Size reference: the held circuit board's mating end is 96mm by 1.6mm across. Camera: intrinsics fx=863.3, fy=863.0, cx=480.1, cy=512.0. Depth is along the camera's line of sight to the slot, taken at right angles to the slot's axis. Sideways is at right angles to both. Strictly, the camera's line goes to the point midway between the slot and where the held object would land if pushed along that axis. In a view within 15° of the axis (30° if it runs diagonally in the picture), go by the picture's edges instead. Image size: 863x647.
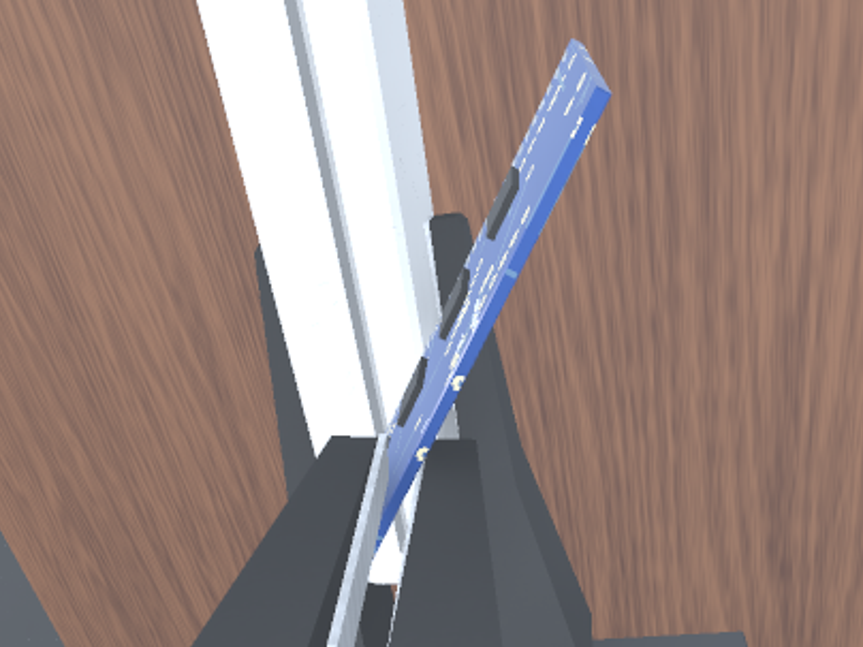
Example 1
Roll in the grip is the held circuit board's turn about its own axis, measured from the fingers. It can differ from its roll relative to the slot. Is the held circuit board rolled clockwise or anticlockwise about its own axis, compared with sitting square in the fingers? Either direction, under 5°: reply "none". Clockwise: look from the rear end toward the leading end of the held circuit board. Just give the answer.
clockwise
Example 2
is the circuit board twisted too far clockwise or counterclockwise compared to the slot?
clockwise
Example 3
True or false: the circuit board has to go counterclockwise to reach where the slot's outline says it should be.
True.
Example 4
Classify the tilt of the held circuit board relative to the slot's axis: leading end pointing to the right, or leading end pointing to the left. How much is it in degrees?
left, 3°
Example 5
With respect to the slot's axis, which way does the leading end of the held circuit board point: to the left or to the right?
left
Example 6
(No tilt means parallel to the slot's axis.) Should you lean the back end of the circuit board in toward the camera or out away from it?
away
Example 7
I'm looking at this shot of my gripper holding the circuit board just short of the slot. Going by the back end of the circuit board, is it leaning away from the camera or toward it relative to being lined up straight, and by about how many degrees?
Toward the camera, 2°
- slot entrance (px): (357,313)
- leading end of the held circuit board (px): (423,362)
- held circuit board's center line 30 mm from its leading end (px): (404,465)
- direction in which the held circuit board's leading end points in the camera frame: [0.03, -0.57, 0.82]
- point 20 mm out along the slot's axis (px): (329,369)
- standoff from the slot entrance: 8.6 mm
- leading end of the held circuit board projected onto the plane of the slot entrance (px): (431,339)
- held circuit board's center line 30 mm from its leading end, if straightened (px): (391,468)
